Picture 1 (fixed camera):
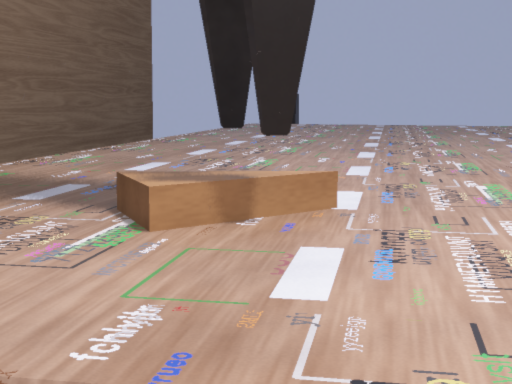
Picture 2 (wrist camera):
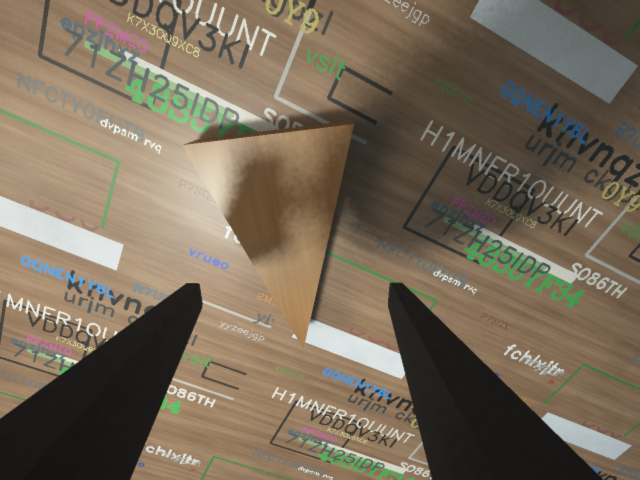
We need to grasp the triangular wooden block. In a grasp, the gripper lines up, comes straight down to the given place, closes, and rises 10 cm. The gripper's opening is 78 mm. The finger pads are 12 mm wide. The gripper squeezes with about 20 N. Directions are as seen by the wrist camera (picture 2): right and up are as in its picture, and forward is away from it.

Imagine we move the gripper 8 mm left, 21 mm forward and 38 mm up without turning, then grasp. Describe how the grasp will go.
It's held firmly, and lifts cleanly.

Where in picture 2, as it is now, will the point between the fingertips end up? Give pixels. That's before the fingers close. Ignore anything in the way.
[280, 208]

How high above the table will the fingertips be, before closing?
7 mm
